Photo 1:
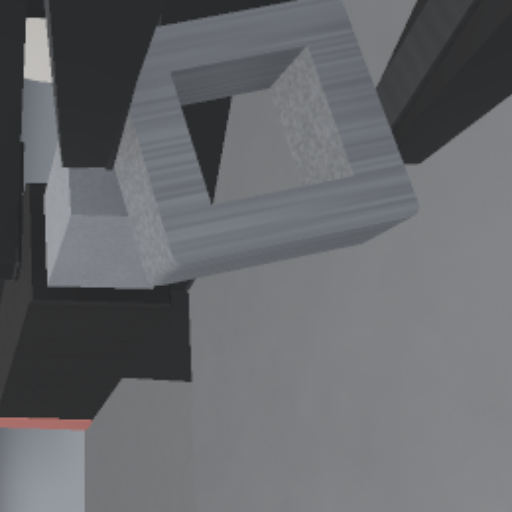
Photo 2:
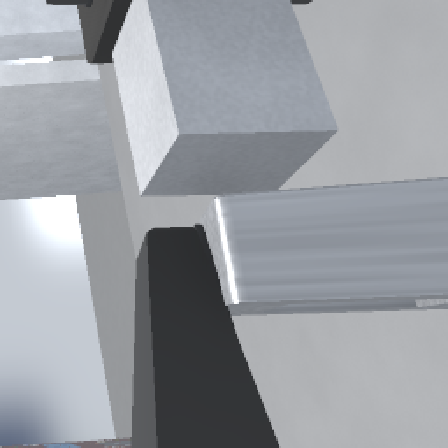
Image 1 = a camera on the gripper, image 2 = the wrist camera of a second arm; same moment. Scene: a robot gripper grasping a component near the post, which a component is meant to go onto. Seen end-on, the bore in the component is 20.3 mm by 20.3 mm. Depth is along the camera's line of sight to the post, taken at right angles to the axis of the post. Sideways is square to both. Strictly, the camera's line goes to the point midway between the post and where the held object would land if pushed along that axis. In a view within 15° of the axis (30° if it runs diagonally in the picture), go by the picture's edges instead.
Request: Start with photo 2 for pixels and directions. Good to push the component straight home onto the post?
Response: No. Tilt the component's rear end 5° right and 10° to the near side, pivoting on its leading end. Turn it 14° clockwise, as seen from its rear end. Move the component 10.7 mm left and 8.7 mm to the near side. Then guide it straight on.
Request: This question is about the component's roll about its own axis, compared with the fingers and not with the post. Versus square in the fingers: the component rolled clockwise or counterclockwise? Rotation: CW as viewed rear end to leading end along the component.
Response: Counterclockwise
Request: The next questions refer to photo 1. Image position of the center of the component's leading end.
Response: (226, 159)
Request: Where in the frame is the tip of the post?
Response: (128, 164)
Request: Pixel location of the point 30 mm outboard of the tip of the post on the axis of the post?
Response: (183, 31)
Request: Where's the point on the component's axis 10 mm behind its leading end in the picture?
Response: (252, 131)
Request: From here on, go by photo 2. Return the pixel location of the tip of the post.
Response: (230, 166)
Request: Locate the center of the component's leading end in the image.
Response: (334, 210)
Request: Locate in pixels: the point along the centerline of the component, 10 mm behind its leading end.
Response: (352, 285)
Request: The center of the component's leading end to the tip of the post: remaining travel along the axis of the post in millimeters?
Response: 5.7 mm
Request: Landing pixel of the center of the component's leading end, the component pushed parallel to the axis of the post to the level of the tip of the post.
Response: (321, 172)
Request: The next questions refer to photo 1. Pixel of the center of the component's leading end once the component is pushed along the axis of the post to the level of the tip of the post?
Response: (214, 179)
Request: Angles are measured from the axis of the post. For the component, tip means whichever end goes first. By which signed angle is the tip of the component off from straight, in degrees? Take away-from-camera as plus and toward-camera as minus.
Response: +10°
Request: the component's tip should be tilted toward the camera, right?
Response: yes
